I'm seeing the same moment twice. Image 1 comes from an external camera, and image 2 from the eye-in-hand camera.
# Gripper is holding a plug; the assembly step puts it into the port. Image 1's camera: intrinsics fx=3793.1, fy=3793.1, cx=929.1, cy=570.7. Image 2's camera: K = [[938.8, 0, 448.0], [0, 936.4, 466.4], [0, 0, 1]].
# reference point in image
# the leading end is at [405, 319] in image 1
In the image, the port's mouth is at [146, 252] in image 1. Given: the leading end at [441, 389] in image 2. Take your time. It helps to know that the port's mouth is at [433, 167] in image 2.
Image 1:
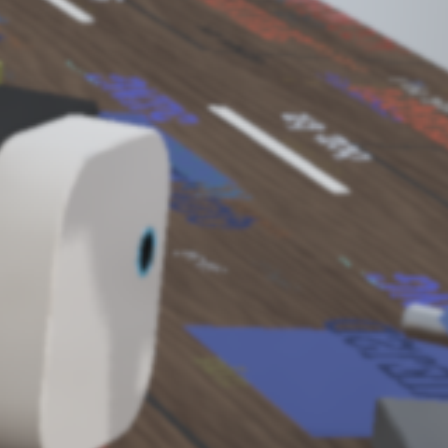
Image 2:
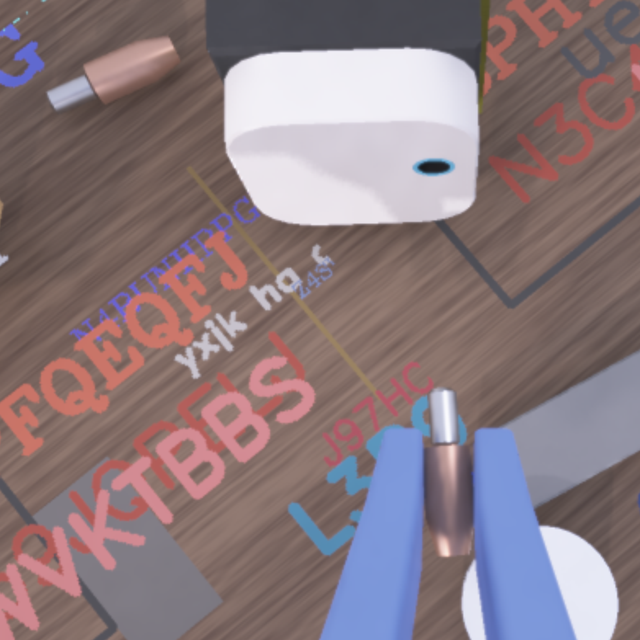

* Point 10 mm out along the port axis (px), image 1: [208, 263]
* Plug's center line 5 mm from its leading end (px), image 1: [436, 327]
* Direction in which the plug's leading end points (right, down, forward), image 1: [-0.97, -0.23, 0.07]
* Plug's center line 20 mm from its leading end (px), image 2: [449, 495]
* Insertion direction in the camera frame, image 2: [-0.03, -0.99, 0.10]
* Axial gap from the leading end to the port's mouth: 41.9 mm
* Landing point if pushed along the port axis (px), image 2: [434, 173]
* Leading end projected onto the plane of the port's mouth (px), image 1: [144, 271]
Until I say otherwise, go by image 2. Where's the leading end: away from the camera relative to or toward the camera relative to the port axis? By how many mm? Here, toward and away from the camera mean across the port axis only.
3.1 mm away
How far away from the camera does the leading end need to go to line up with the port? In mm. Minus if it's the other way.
-3.1
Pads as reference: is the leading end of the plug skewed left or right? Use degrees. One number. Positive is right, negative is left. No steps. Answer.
-4.1
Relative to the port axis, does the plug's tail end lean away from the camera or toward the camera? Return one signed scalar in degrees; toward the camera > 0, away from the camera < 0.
-3.0
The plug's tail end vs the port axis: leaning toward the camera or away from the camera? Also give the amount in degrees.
3.0° away
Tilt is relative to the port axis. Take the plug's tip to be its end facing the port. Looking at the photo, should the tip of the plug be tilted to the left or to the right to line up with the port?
To the right.
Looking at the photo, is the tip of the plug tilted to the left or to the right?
To the left.
